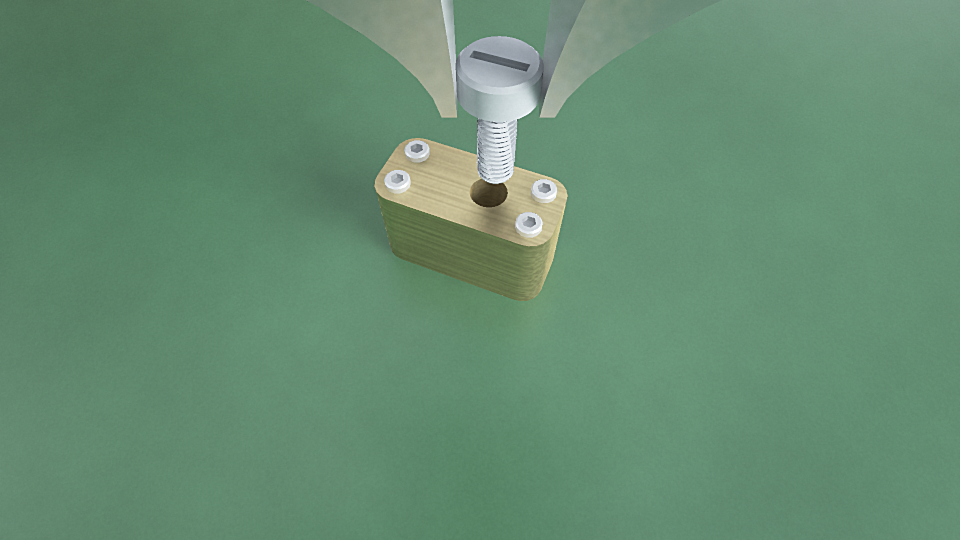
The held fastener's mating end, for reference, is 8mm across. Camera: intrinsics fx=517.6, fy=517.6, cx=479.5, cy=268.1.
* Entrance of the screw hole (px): [488, 192]
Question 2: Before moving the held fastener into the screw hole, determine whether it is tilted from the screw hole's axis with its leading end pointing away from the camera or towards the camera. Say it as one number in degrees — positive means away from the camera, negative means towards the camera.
0
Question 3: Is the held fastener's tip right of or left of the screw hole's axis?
Right
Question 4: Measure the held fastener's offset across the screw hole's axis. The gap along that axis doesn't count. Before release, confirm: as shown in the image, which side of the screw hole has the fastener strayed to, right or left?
Right
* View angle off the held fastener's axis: 42°
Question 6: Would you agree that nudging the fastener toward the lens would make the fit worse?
No
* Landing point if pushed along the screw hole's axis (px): [494, 190]
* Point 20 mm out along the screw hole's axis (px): [490, 125]
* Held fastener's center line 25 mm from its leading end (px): [499, 72]
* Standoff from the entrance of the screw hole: 6.6 mm
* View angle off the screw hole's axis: 40°
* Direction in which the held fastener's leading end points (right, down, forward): [0.00, 0.52, 0.85]
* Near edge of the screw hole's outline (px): [488, 207]
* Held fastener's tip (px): [495, 170]
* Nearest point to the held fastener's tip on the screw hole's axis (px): [489, 172]
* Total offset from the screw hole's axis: 1.4 mm
